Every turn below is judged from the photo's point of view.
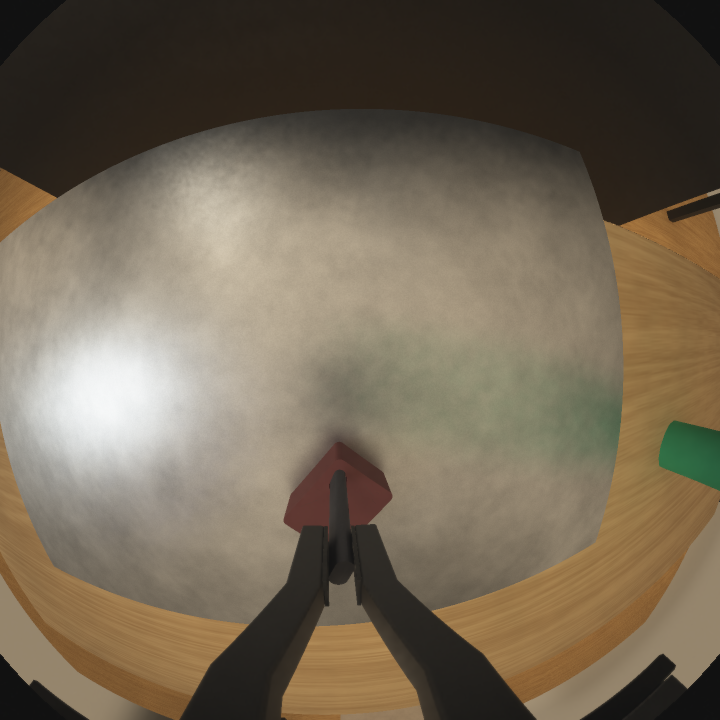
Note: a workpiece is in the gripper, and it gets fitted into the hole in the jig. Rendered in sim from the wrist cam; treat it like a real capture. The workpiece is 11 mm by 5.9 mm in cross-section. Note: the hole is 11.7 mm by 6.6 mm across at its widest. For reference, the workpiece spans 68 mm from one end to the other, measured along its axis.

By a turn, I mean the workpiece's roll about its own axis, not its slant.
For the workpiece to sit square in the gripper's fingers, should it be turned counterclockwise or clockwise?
counterclockwise
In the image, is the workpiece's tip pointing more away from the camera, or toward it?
away
